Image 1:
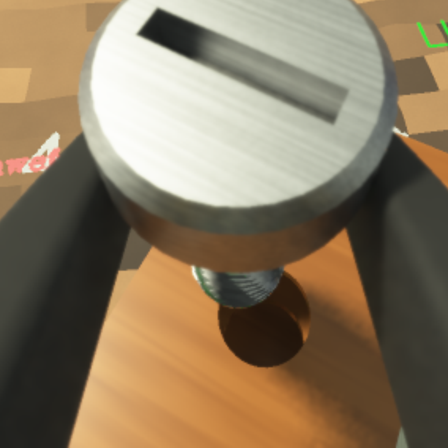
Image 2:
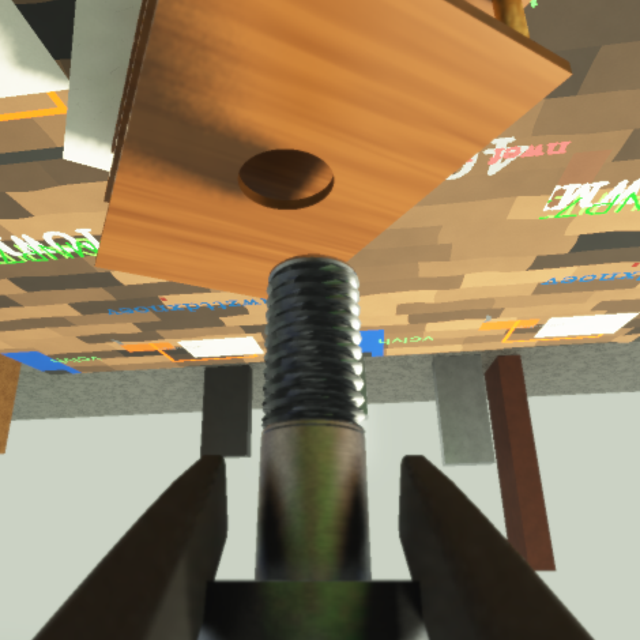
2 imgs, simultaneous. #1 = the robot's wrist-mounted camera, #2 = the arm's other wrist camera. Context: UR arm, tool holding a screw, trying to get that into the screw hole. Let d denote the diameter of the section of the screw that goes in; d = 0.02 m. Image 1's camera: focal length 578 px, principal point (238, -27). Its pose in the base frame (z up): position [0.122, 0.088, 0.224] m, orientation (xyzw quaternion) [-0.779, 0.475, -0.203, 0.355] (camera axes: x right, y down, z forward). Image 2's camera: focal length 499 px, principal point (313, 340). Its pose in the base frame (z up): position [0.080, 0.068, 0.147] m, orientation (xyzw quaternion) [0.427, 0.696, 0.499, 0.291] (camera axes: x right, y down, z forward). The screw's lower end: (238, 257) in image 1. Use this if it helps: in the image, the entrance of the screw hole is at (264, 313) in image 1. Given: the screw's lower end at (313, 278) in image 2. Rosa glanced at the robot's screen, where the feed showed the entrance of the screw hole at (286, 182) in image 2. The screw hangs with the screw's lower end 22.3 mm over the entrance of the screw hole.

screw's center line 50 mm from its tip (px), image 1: (238, 150)
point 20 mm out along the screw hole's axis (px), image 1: (264, 279)
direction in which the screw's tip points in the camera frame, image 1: [0.00, 0.68, 0.74]
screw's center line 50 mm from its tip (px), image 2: (313, 524)
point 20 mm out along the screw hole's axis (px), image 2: (286, 261)
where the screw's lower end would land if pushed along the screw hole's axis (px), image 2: (311, 191)
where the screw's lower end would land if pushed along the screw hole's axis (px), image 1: (240, 297)
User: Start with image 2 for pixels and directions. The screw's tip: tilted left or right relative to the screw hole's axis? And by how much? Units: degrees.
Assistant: right, 1°
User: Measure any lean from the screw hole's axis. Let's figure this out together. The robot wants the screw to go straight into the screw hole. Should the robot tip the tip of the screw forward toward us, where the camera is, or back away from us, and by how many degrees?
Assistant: Forward toward us, 6 degrees.
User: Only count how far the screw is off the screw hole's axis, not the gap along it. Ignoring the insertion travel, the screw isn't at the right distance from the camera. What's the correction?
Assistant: Bring it closer to the camera.
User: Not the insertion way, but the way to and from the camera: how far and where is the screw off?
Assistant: 3.3 mm too far from the camera
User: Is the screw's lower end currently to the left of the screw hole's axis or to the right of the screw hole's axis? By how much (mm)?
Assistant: right, 5.6 mm
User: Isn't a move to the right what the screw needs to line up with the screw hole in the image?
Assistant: No
